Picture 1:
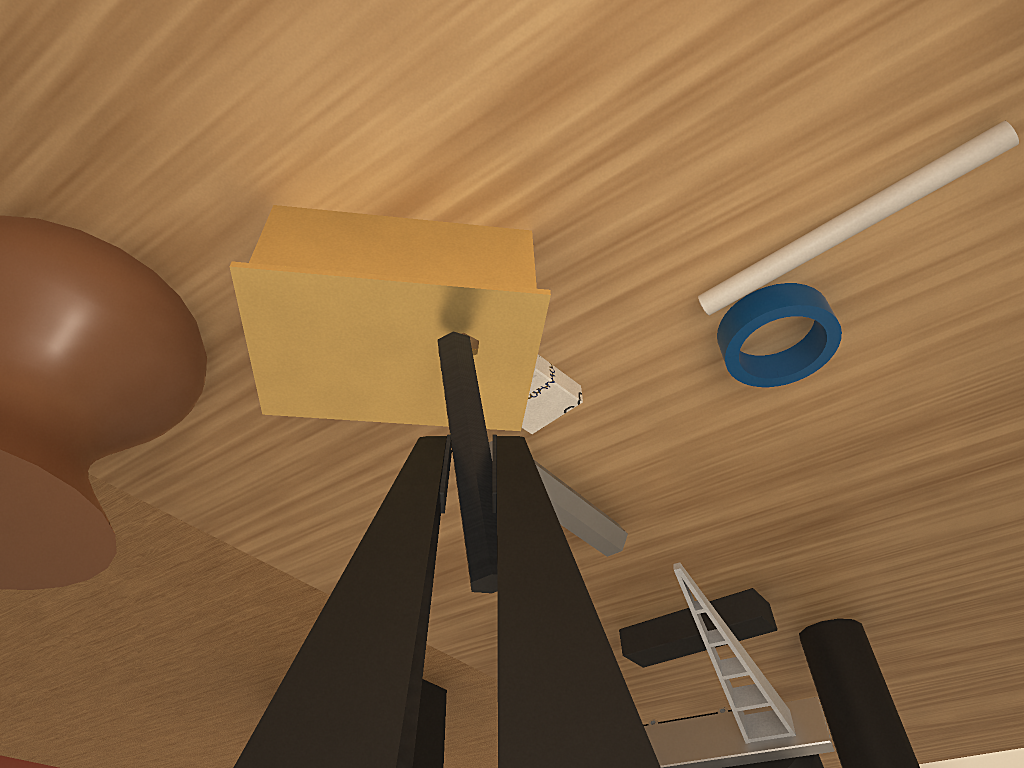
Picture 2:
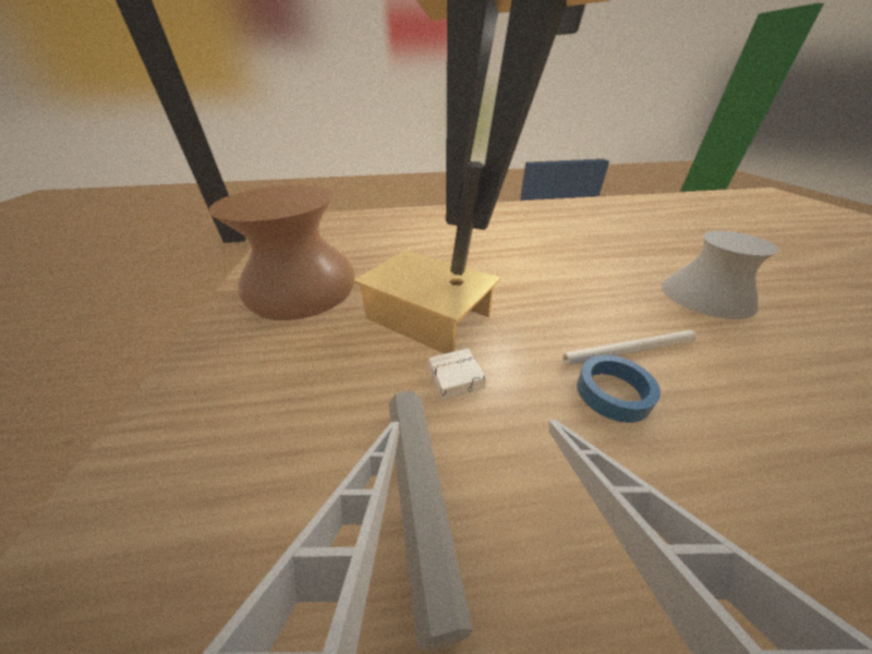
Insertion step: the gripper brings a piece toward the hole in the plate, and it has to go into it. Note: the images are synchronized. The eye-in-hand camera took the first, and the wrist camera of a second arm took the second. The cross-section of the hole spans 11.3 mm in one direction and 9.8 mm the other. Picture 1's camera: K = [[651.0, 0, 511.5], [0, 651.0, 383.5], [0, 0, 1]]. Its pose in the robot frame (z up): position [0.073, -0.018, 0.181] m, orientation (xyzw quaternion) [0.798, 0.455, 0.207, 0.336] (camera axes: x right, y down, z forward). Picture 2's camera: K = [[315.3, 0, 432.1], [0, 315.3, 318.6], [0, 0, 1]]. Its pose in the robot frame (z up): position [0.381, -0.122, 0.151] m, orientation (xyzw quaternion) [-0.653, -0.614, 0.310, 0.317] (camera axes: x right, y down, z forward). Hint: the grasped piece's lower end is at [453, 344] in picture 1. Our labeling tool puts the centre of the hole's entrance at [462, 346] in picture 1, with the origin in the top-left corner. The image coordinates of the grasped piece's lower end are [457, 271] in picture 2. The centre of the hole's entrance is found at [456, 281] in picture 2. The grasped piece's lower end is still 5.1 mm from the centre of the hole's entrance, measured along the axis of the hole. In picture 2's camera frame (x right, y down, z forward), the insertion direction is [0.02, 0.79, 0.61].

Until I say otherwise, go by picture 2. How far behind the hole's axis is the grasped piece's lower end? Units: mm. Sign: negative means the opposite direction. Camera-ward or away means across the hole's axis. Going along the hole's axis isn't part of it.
6.1

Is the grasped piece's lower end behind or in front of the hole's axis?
behind

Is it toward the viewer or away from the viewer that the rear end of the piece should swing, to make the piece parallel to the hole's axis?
away

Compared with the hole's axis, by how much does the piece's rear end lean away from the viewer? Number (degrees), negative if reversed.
-7

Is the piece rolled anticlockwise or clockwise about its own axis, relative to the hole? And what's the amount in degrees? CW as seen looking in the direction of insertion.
anticlockwise, 6 degrees

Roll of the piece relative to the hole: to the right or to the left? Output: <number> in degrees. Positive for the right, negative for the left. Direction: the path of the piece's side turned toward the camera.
6
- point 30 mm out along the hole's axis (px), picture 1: [459, 421]
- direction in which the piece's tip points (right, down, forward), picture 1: [-0.17, -0.76, 0.62]
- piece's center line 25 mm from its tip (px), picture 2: [462, 241]
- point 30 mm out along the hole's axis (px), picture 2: [458, 242]
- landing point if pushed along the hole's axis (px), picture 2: [457, 277]
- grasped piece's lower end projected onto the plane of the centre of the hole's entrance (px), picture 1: [454, 332]

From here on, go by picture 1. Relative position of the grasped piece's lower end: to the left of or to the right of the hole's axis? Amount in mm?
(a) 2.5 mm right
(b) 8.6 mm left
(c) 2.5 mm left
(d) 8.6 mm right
c
